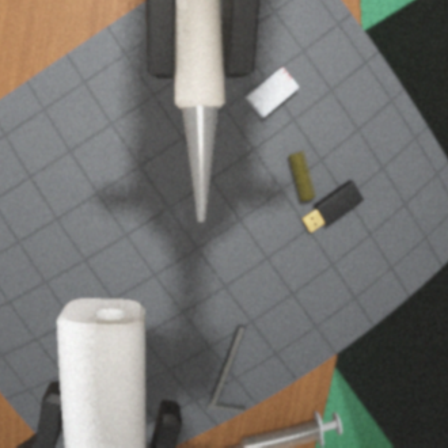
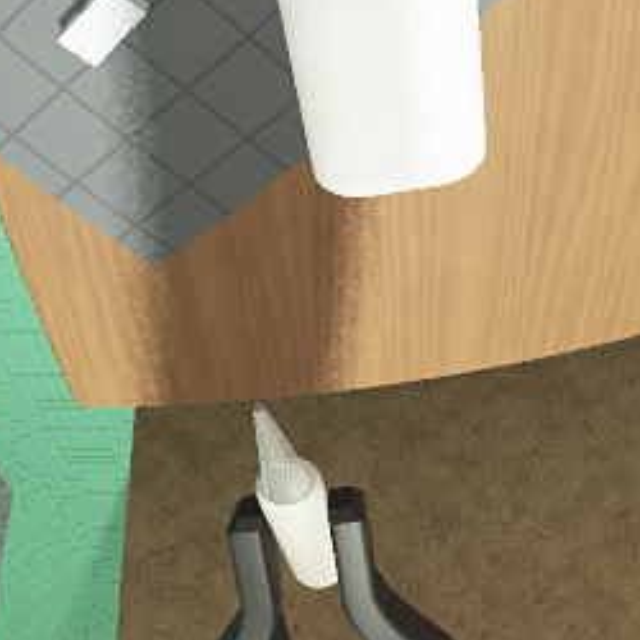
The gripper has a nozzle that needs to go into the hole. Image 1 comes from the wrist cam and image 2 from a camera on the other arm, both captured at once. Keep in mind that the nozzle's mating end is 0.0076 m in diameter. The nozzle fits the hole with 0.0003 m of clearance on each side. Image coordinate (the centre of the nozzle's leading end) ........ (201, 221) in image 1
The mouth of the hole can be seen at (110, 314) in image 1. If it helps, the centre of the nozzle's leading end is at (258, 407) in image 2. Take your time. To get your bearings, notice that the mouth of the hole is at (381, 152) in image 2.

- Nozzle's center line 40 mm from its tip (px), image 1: (198, 36)
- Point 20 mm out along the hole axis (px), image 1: (109, 241)
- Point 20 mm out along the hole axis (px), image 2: (394, 253)
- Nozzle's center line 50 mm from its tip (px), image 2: (310, 540)
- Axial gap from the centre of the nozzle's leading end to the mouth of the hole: 27.9 mm
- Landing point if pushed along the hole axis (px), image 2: (213, 283)
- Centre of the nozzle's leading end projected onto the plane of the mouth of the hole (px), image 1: (200, 341)
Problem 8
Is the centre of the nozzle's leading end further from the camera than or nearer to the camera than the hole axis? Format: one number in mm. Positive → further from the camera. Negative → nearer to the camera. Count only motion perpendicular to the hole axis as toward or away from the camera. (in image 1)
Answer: -18.8
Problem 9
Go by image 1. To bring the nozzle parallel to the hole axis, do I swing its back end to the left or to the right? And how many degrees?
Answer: 0°
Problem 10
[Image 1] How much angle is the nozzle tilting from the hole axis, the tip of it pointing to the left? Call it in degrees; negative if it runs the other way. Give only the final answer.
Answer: 0
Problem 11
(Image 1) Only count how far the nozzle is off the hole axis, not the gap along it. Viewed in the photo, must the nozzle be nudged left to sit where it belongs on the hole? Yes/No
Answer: Yes
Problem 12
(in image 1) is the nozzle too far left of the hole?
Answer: no
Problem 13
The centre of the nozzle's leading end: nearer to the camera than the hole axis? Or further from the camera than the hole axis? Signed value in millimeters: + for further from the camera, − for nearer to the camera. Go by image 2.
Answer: -16.0
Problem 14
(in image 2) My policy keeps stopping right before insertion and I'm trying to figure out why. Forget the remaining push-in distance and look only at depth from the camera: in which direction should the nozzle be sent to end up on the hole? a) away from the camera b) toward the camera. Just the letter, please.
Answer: a
